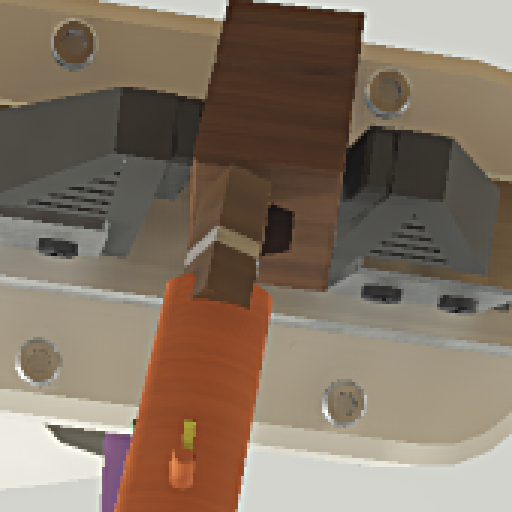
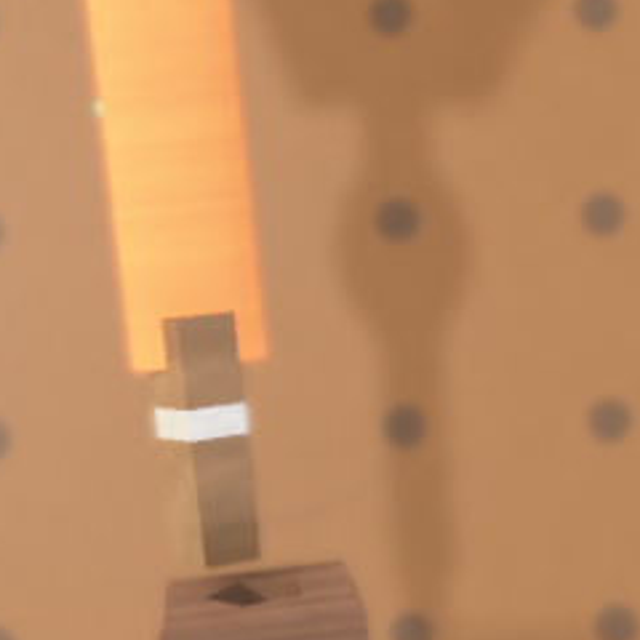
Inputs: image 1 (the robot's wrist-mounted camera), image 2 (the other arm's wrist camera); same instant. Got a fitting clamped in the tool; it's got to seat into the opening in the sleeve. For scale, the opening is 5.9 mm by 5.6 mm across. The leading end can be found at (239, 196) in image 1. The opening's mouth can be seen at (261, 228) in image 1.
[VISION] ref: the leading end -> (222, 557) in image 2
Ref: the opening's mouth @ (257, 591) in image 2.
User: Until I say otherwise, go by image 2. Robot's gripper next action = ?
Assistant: Turn the fitting 2° counterclockwise, as seen from its rear end. Move the fitting 2 mm right and 4 mm closer to the camera. Then slide it straight in.
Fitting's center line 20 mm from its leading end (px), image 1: (205, 365)
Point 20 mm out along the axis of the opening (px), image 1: (230, 396)
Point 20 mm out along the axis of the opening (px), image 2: (219, 250)
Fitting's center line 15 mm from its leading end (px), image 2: (193, 311)
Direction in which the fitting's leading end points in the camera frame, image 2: [0.10, 0.98, 0.19]
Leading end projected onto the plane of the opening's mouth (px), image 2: (224, 579)
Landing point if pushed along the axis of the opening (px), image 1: (241, 185)
